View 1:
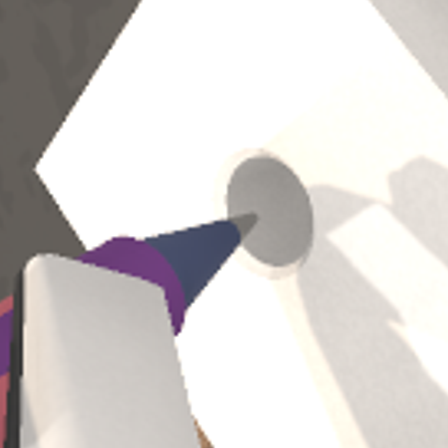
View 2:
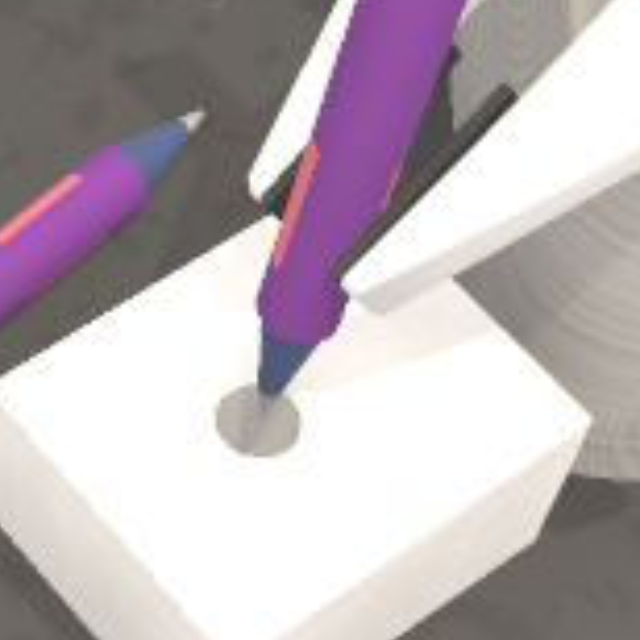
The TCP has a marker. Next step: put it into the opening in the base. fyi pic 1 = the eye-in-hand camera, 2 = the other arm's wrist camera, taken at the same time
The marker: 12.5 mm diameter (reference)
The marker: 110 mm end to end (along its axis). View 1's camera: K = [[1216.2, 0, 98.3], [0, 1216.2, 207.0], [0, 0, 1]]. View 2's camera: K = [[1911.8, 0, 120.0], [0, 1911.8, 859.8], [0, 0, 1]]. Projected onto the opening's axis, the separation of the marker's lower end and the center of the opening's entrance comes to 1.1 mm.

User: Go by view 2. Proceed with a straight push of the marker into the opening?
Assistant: Not yet. Swing the marker's back end 6° left and 8° toward the camera, pivoting on its leading end. Then slide it straight in.
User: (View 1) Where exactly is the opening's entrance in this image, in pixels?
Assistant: (261, 214)
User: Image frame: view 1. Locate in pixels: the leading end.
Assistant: (253, 217)
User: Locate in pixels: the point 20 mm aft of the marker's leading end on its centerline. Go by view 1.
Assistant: (147, 285)
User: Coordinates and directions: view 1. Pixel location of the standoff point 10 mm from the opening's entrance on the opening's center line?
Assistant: (201, 235)
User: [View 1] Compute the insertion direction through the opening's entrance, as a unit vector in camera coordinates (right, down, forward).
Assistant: [0.75, -0.23, 0.62]
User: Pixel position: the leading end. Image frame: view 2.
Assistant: (261, 412)
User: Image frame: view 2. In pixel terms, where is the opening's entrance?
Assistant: (259, 416)
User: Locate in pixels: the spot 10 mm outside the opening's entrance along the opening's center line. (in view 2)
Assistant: (267, 376)
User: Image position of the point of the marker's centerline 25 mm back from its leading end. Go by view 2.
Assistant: (304, 292)
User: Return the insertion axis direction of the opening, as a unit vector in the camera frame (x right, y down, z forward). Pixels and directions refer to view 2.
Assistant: [-0.06, 0.37, 0.93]
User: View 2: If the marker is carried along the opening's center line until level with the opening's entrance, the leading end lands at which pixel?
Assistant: (260, 416)
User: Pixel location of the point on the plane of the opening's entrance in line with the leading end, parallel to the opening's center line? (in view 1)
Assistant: (260, 215)
